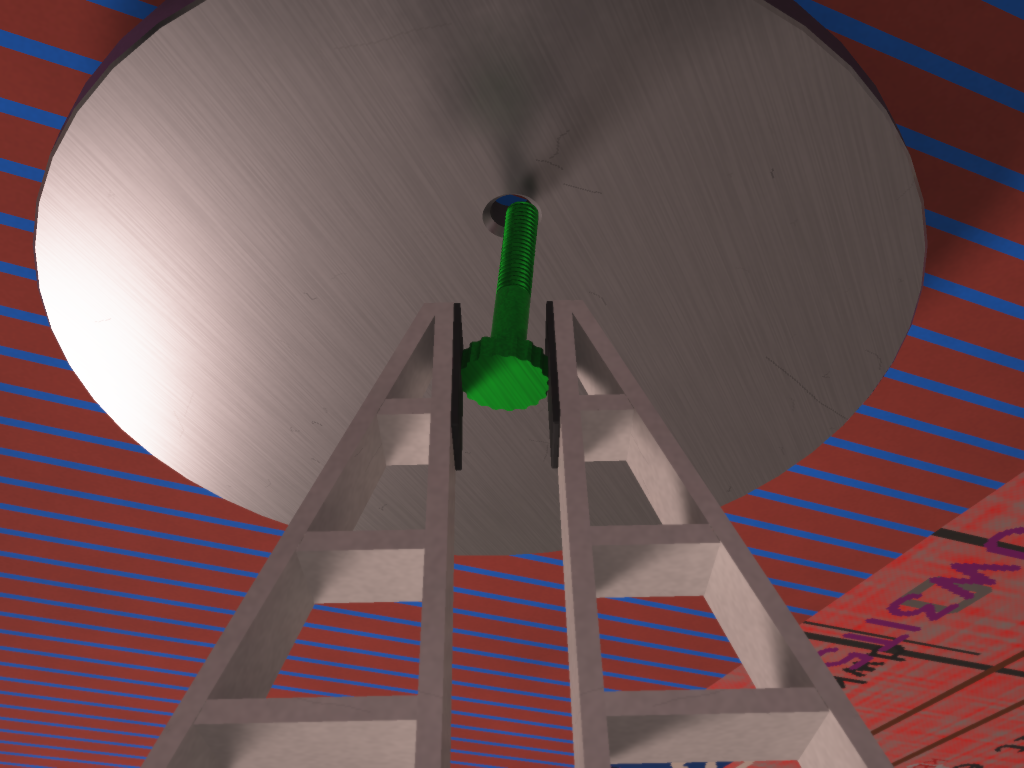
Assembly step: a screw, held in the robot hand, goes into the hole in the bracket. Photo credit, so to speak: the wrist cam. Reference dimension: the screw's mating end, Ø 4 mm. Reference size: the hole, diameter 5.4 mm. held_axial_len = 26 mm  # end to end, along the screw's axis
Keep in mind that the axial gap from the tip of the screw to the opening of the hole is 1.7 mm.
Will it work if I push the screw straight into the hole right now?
No. Tilt the screw's tail end 6° right, pivoting on its tip. Shift the screw 1.3 mm left and 2.0 mm away from the camera. Then guide it straight in.
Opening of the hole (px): [512, 216]
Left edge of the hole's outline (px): [490, 217]
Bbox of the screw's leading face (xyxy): [505, 200, 539, 225]
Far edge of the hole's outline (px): [512, 233]
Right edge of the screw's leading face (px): [539, 213]
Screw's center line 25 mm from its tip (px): [504, 378]
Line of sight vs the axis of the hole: 41°
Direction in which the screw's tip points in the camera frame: [0.09, -0.79, 0.60]
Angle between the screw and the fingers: 6°
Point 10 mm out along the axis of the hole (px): [513, 274]
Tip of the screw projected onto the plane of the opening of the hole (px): [522, 203]
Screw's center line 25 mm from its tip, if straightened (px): [529, 374]
